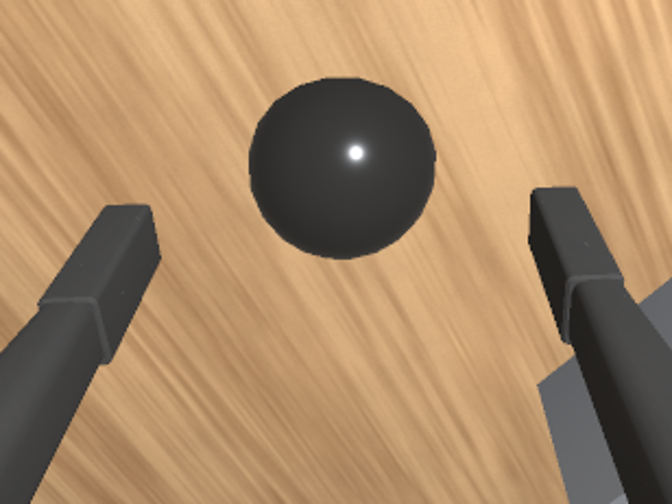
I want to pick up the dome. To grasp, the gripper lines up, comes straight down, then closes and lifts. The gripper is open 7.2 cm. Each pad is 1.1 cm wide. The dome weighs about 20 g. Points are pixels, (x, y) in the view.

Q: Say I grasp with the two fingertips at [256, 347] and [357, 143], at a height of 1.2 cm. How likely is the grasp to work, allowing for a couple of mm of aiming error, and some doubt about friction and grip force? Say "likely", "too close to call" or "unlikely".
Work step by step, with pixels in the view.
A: Way in: a finger hits the dome at [365, 163].
Answer: unlikely
